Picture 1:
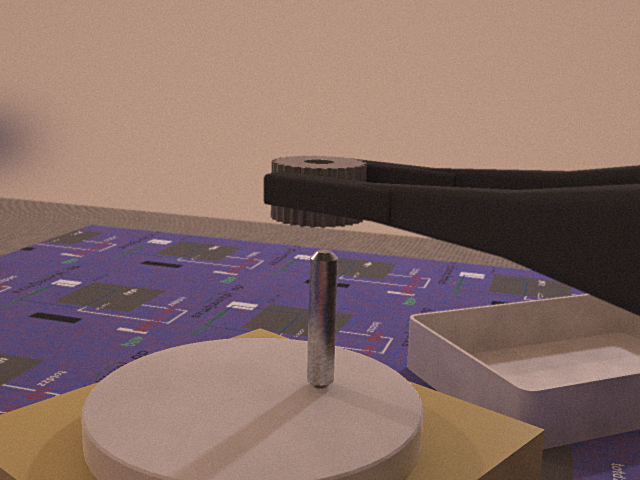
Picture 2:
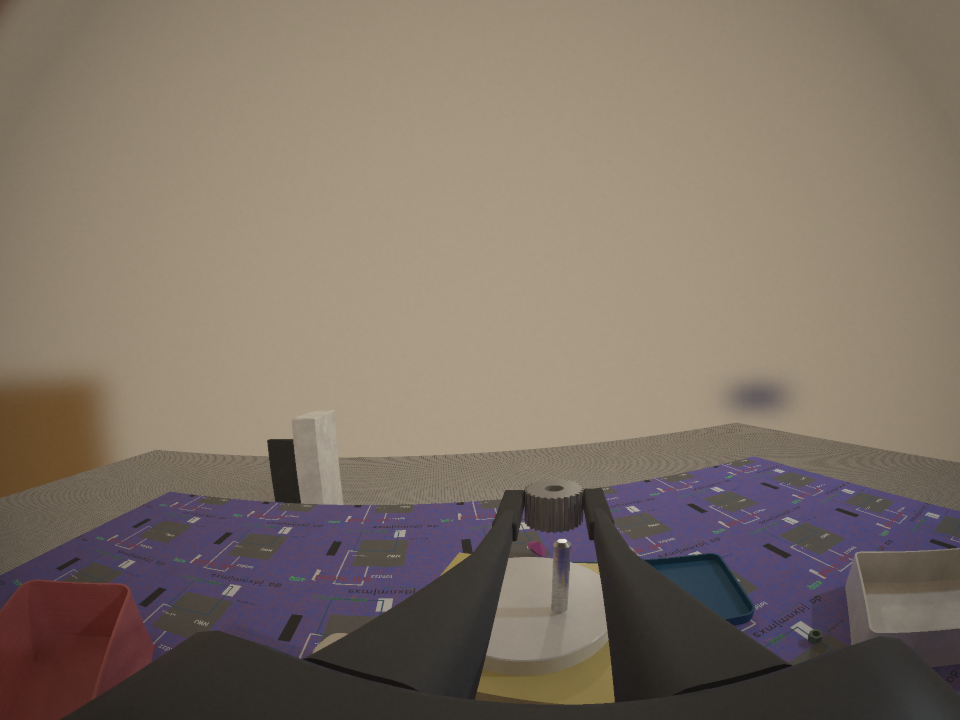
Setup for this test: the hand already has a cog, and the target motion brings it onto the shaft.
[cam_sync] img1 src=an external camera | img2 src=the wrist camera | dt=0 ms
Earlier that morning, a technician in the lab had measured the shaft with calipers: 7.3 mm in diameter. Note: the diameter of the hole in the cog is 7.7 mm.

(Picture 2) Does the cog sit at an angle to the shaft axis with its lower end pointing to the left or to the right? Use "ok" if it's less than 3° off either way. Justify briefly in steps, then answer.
Lower end at (553, 520)
10 mm back along its center line: (554, 498)
If it were straight, that would be at (554, 498)
The difference has a component of 0.0 px to the left
At about 2.51 px/mm, that's 0.0 / 2.51 = 0.0 mm
Its top leans asin(0.0 / 10) = 0° that way
So: ok
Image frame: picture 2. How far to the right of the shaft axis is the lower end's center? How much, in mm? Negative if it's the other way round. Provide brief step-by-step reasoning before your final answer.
Lower end at (553, 520), shaft at (562, 540)
Gap along the axis ≈ 9.5 mm
Pushed straight on, it lands at (553, 541)
Its miss has a component of 8.6 px to the left
Scale that way ≈ 2.42 px/mm
Offset = 8.6 / 2.42 = 3.6 mm
So: -3.6
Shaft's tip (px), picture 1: (324, 251)
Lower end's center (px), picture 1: (317, 217)
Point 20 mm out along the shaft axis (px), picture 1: (326, 174)
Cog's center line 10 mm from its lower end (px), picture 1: (318, 178)
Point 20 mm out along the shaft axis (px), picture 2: (563, 496)
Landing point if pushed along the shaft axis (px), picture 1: (316, 254)
